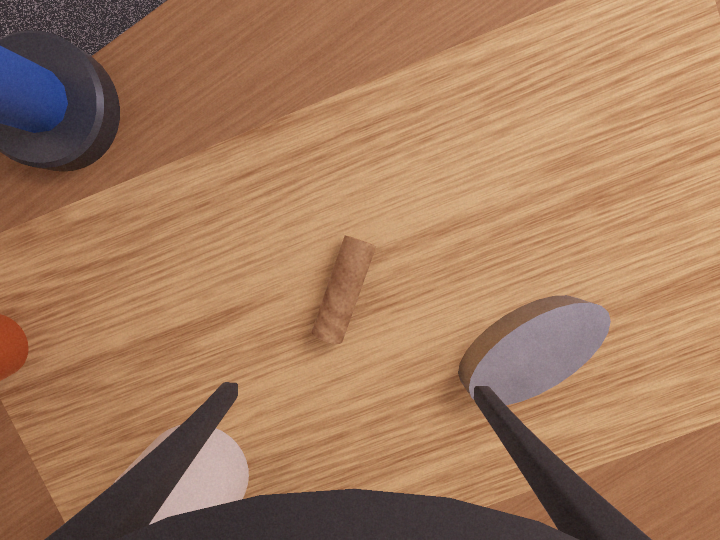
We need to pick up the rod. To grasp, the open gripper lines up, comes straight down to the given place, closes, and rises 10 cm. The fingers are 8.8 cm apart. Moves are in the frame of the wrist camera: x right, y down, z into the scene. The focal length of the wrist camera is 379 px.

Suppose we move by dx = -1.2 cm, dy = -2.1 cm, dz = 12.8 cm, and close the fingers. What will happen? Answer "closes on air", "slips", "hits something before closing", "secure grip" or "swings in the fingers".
slips

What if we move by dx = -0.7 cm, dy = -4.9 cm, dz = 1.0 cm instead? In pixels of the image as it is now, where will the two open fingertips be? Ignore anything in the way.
[227, 258] and [448, 261]

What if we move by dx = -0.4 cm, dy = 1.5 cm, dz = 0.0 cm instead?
[227, 429] and [462, 432]
